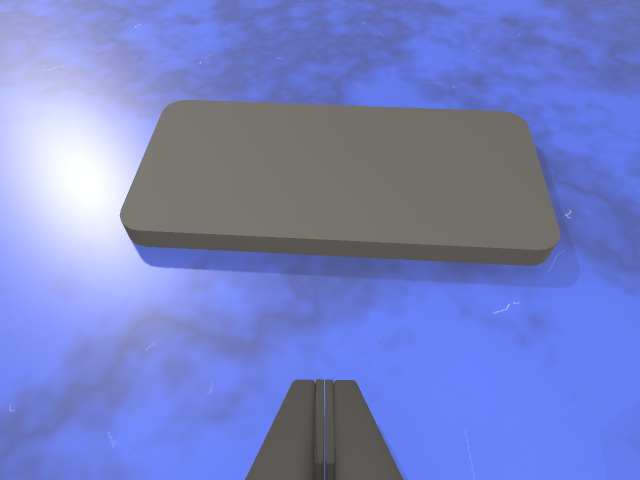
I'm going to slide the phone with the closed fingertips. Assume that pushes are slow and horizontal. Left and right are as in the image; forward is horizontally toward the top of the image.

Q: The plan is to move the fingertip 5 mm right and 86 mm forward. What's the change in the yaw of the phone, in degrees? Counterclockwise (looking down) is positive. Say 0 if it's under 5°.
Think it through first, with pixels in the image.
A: The push goes from [324, 395] to [337, 162].
In the image, it goes mostly up.
The center of mass is at [338, 173].
The push's line passes through the center of mass.
Pushing up, through the center of mass, slides it with almost no turn.
Answer: 0

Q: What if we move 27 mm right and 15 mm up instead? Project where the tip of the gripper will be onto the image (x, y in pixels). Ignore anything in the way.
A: [442, 372]

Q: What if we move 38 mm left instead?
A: [176, 395]
